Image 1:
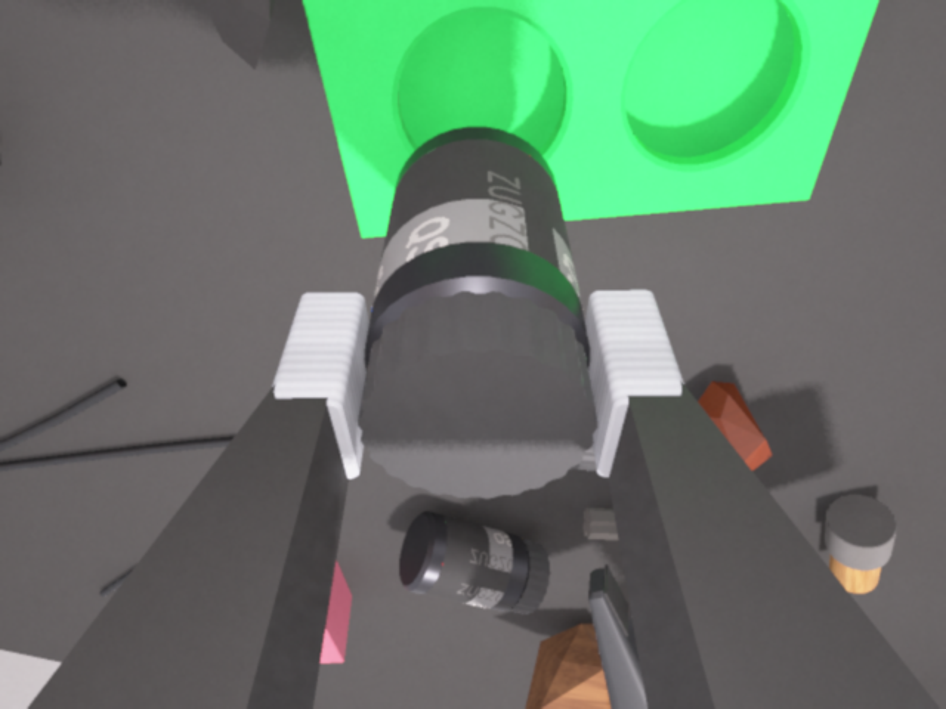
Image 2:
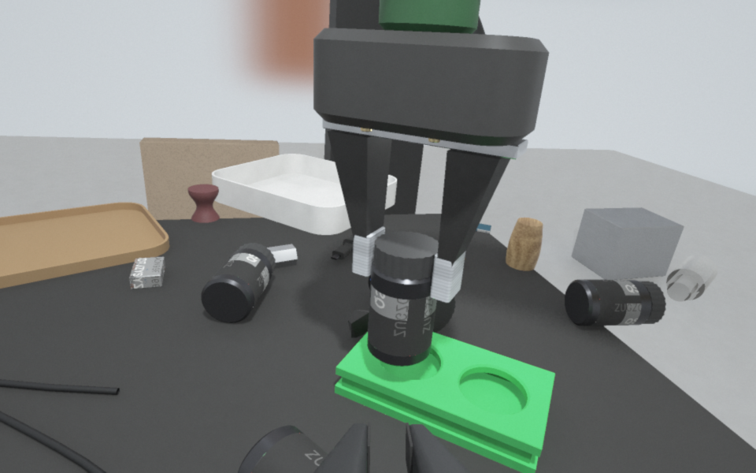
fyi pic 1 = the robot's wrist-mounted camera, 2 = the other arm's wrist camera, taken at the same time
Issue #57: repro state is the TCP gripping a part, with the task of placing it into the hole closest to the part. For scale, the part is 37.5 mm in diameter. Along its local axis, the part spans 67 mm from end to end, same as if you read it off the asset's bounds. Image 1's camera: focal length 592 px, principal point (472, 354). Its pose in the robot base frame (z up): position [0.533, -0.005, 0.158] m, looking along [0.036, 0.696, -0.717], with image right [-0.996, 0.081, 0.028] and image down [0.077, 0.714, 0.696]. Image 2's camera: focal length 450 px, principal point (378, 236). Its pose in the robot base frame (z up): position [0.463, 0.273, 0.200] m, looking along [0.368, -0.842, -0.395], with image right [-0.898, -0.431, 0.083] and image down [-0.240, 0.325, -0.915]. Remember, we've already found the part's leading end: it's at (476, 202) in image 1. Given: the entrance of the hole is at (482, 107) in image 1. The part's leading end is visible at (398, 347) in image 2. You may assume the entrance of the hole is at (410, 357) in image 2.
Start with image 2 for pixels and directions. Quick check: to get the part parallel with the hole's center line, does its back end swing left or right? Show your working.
Leading end at (398, 347)
50 mm back along its center line: (405, 272)
If it were straight, that would be at (407, 272)
The difference has a component of 2.6 px left
At about 1.83 px/mm, that's 2.6 / 1.83 = 1.4 mm
Its back end leans asin(1.4 / 50) = 2° that way, so its leading end points right
So: Right

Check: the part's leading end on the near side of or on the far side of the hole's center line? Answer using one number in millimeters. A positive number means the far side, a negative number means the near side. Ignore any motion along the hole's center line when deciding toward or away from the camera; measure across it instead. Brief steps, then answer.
Image 2: leading end at (398, 347), hole at (410, 357)
Image 1: leading end at (476, 202), hole at (482, 107)
Let g be the gap along the axis, d the offset away from image 2's camera, and s the offset to the right in image 2
s ≈ -7.7 mm
In image 2 it looks 4.1 mm out along the axis: 0.79 g + 0.61 d + 0.01 s = 4.1
In image 1 it looks 19.7 mm out along the axis: 0.37 g - 0.89 d - 0.26 s = 19.7
Solving: g = 15.6 mm, d = -13.4 mm
So: -13.4

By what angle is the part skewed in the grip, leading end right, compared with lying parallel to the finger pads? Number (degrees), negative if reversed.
0

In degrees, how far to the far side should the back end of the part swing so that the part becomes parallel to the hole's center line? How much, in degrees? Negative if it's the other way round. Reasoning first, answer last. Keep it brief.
If it were straight, the part would be seen about 53° from end-on
It's seen about 53° from end-on
Its back end leans 53 - 53 = 0°
So: 0
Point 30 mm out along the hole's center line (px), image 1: (488, 168)
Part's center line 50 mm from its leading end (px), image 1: (477, 354)
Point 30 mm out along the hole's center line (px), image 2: (415, 316)
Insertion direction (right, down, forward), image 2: [-0.08, 0.91, 0.40]
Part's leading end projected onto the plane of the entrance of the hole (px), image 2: (396, 369)
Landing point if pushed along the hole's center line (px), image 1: (474, 170)
